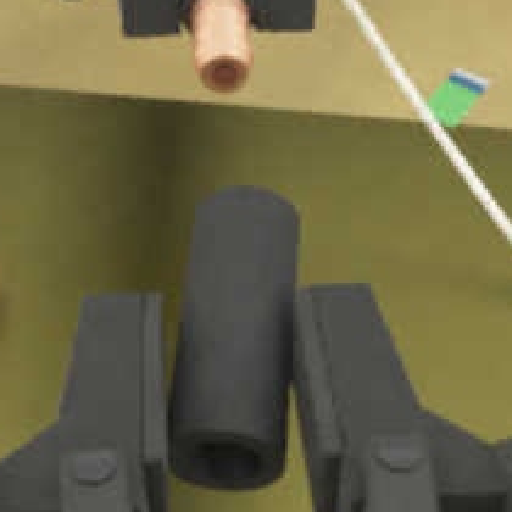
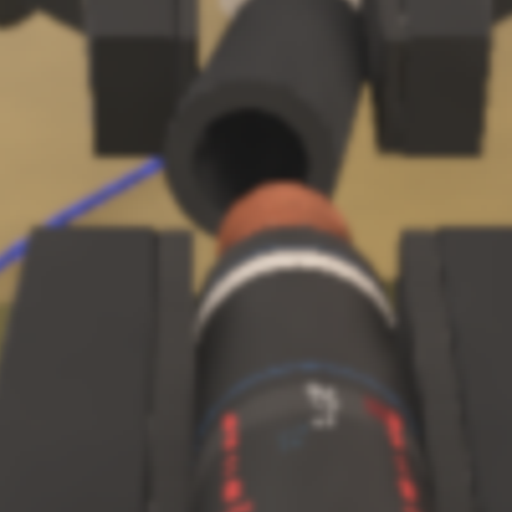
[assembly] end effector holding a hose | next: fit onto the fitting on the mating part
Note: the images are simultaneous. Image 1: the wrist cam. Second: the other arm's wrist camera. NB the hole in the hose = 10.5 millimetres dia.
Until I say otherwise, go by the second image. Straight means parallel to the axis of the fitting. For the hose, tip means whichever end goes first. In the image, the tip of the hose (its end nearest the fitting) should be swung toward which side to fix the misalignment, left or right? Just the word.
right

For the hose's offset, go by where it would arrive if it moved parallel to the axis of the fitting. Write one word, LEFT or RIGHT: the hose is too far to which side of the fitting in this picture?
LEFT

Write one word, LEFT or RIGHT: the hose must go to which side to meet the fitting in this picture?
RIGHT

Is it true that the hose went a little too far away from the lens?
Yes

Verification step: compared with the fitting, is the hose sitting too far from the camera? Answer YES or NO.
YES
